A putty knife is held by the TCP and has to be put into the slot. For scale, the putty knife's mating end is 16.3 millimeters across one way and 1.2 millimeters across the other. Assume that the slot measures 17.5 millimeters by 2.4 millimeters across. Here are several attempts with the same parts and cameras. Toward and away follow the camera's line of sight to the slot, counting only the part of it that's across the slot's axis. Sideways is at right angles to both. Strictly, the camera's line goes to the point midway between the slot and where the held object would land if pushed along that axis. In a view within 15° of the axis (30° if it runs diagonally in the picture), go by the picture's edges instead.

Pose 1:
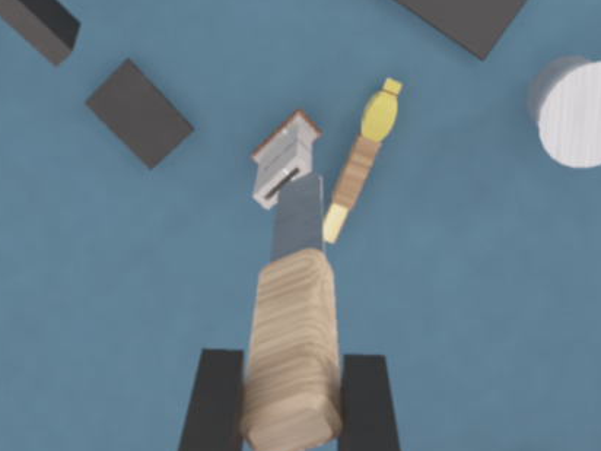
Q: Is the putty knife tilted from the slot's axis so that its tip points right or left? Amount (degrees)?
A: 0°
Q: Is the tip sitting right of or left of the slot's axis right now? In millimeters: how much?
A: 6.4 mm right
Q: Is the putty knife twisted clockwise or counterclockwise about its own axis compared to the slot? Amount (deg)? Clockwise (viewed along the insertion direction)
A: 19° clockwise

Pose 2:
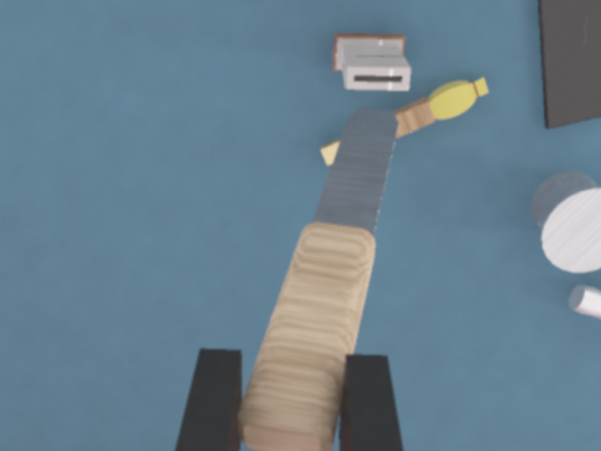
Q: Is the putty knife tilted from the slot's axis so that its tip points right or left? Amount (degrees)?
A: 11° right
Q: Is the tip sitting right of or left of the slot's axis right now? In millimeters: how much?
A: 2.8 mm left
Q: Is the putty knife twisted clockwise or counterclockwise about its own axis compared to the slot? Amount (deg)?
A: 1° clockwise

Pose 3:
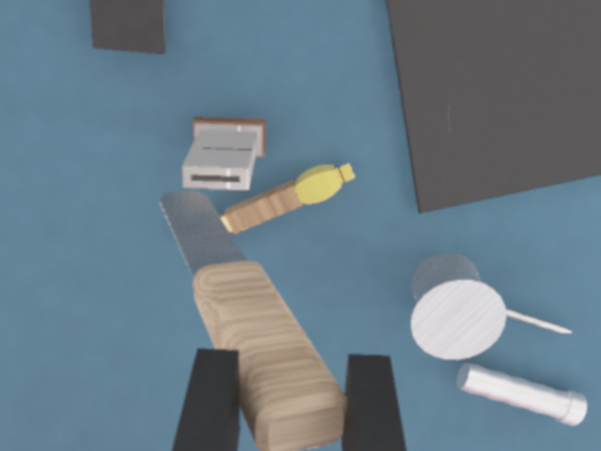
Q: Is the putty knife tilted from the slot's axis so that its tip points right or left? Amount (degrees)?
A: 17° left
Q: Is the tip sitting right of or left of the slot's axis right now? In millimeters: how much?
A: 9.6 mm left
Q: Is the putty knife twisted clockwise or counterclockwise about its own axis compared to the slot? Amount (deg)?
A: 0°

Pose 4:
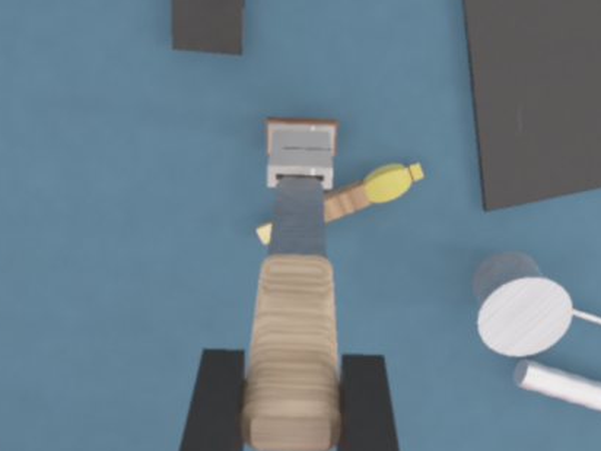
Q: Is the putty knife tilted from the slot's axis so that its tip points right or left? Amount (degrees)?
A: 0°
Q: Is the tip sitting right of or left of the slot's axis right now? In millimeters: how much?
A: 0.0 mm
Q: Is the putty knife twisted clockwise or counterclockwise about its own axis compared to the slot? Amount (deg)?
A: 0°

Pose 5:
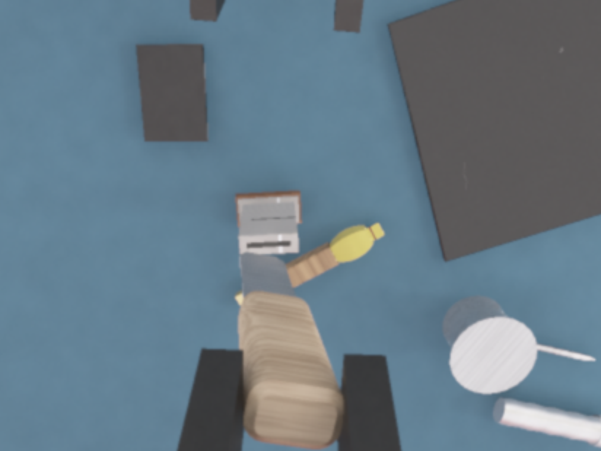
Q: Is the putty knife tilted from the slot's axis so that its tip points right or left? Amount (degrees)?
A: 3° left
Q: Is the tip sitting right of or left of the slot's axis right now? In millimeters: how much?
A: 2.9 mm left
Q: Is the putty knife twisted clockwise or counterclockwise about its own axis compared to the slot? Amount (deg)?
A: 15° clockwise

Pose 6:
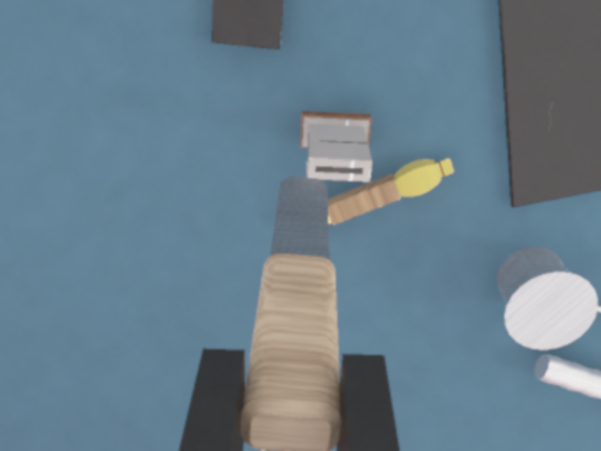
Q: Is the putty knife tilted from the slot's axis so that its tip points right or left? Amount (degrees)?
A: 1° right
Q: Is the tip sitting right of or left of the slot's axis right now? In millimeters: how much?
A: 12.7 mm left
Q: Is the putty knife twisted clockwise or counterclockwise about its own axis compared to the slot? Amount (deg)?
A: 2° clockwise

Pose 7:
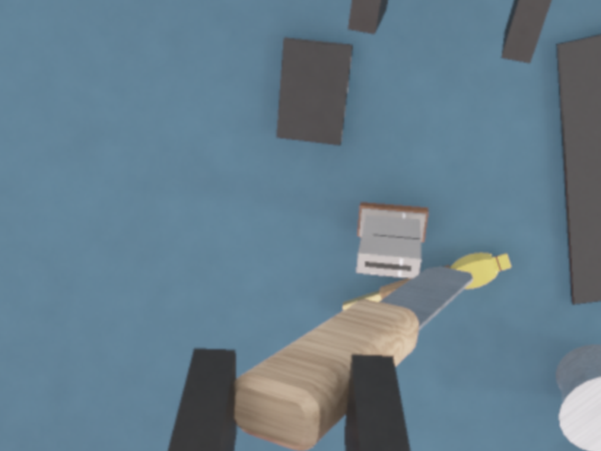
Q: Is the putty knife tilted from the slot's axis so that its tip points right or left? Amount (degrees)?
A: 17° right
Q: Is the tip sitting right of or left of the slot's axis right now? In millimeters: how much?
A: 23.8 mm right
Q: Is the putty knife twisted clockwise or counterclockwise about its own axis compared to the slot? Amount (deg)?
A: 0°

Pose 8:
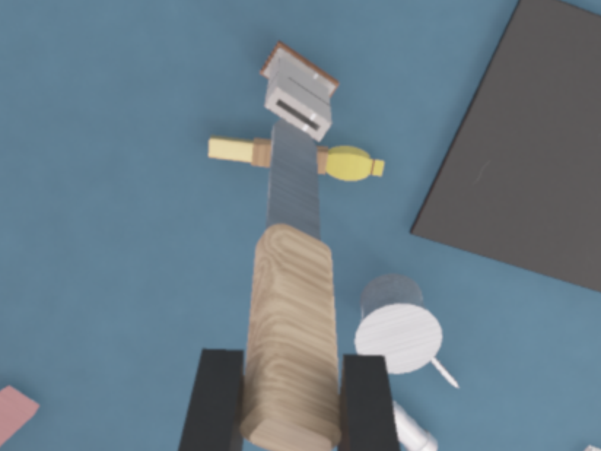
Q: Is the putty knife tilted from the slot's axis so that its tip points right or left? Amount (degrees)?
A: 1° left
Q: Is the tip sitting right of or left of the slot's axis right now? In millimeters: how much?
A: 0.9 mm left
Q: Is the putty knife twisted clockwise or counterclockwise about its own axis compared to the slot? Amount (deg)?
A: 2° counterclockwise
